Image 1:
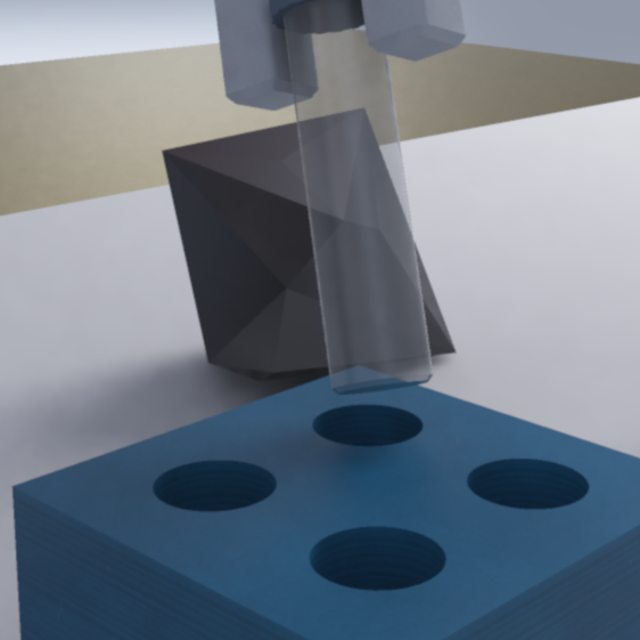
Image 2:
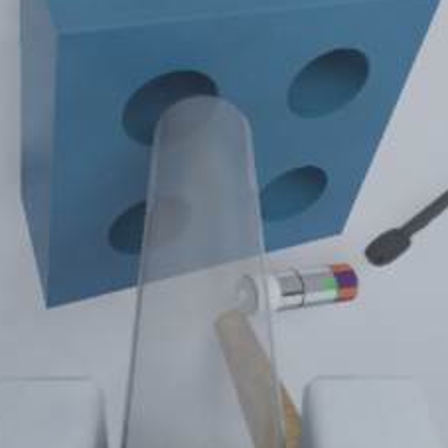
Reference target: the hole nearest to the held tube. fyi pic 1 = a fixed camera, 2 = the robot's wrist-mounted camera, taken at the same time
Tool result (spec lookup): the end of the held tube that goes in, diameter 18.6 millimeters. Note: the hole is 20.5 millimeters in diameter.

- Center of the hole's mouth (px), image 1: [367, 424]
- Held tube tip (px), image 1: [383, 387]
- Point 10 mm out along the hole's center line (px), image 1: [368, 373]
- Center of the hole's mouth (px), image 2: [171, 109]
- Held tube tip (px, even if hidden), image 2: [202, 134]
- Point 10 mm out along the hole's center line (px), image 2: [188, 145]
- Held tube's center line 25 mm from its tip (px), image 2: [203, 221]
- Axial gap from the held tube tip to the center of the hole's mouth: 8.1 mm
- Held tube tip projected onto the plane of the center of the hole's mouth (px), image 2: [188, 106]
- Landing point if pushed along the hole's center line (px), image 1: [382, 429]
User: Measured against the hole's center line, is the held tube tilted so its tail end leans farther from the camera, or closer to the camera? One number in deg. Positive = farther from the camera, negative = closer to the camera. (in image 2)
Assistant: -21
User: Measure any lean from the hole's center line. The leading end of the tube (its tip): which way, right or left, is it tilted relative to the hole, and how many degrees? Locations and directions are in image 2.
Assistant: Right, 15°
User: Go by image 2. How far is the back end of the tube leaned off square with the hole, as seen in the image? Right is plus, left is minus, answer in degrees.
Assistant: -15°
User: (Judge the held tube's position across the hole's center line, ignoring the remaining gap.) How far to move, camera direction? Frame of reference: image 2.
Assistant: 1.5 mm toward the camera.
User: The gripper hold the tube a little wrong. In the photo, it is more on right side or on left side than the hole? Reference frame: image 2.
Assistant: Right side
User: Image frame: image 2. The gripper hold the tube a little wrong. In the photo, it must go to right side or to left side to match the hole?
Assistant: Left side
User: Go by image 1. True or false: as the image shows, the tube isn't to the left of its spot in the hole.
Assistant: True
